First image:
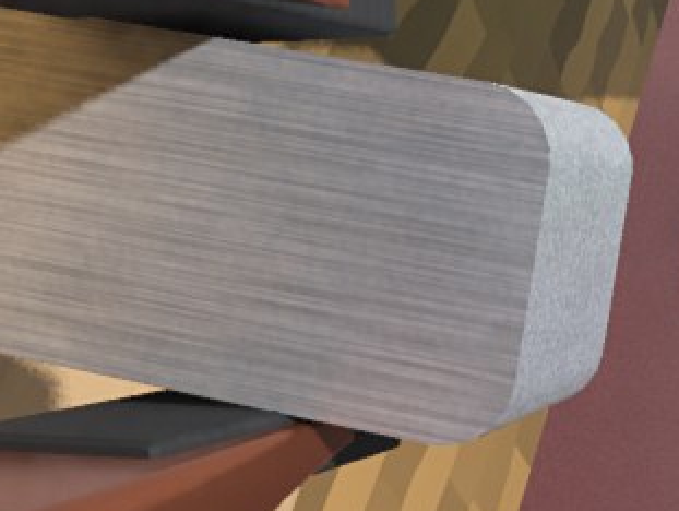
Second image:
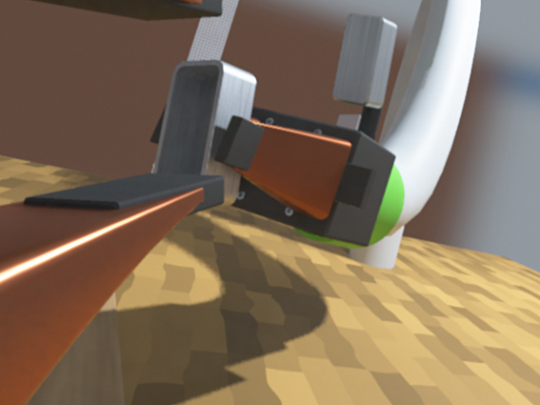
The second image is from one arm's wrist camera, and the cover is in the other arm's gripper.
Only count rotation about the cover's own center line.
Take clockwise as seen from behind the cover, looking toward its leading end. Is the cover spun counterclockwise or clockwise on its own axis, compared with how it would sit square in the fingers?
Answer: clockwise
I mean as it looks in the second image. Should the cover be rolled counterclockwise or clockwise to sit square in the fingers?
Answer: clockwise
